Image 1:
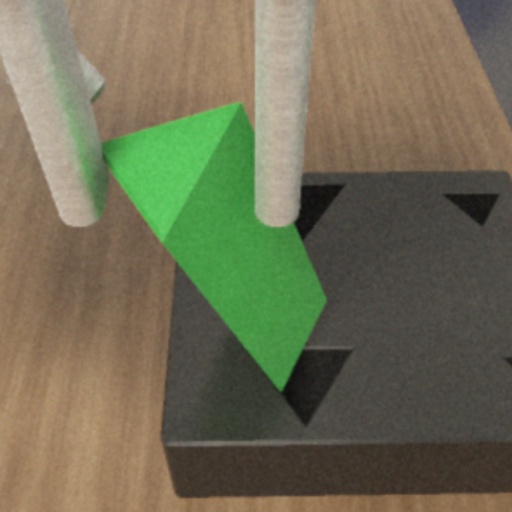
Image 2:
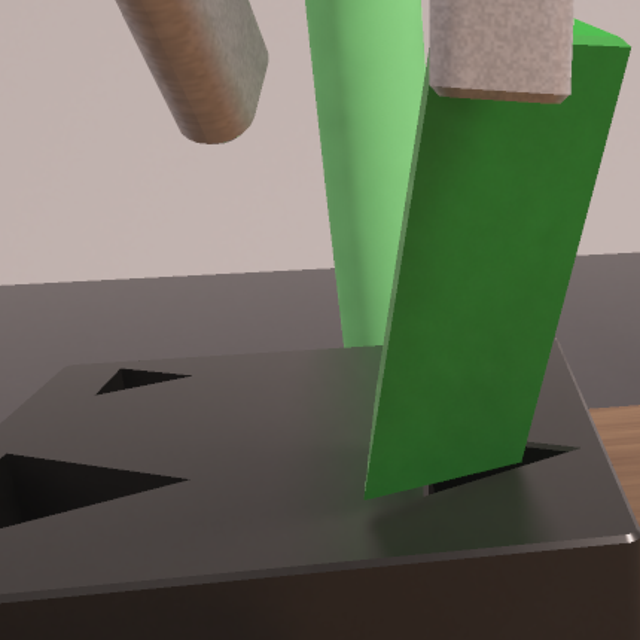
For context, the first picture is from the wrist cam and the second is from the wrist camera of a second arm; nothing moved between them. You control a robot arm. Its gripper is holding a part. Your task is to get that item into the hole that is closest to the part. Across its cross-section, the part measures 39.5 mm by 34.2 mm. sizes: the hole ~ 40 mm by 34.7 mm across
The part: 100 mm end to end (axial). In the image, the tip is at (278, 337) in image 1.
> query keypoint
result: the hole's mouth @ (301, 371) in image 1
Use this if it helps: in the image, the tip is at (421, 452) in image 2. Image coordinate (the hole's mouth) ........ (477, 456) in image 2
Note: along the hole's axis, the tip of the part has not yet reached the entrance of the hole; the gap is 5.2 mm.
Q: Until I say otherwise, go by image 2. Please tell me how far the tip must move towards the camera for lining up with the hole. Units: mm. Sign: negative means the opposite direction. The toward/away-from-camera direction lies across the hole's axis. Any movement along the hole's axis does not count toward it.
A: -8
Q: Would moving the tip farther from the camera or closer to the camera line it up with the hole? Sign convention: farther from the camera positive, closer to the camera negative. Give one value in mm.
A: +8
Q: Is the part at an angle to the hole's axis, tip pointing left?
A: yes
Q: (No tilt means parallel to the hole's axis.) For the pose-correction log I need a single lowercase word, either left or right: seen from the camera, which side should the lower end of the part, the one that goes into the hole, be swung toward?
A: right
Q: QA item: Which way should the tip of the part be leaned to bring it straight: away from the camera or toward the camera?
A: The tip should be leaned 19° toward the camera.
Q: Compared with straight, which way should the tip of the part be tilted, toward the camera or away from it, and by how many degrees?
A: Toward the camera, 19°
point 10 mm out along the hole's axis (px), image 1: (303, 355)
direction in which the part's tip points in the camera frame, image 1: [0.31, 0.33, 0.89]
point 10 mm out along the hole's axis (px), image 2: (474, 416)
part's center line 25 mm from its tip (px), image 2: (438, 362)
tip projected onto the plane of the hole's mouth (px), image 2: (423, 474)
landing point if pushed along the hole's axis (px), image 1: (278, 346)
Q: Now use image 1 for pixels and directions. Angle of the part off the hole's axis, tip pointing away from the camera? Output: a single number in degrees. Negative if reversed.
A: +16
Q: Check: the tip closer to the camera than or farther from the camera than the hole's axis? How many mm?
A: 12 mm farther
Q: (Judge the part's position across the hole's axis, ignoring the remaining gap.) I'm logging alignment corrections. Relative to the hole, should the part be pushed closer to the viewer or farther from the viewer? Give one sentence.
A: It should be pushed closer to the viewer.
